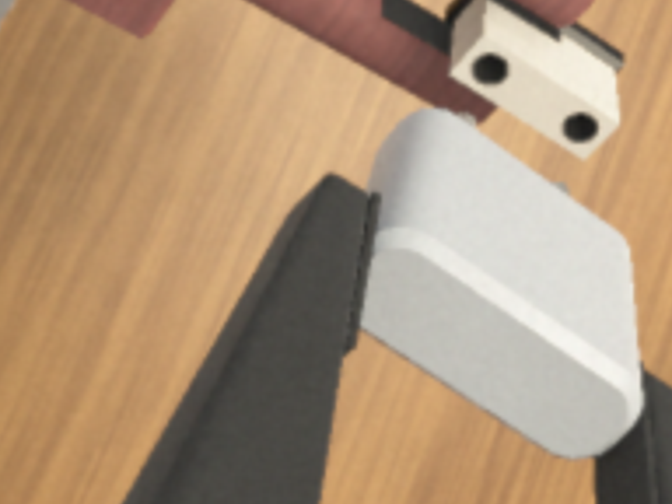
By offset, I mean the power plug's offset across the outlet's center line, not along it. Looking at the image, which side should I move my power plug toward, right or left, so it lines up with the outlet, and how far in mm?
Right, 4.1 mm
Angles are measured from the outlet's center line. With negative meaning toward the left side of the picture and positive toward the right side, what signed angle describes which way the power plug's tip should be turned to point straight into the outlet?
-2°
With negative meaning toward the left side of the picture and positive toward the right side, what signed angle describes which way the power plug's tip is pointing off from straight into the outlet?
+2°
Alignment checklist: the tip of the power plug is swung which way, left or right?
right
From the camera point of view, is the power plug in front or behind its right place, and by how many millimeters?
Behind, 2.7 mm
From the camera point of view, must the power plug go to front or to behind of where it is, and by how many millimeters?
To front, 2.7 mm
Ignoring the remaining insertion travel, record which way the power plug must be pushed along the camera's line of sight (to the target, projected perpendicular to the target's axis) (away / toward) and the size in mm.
Toward, 2.7 mm
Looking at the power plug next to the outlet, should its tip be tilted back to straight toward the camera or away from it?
Its tip should be tilted back toward the camera.
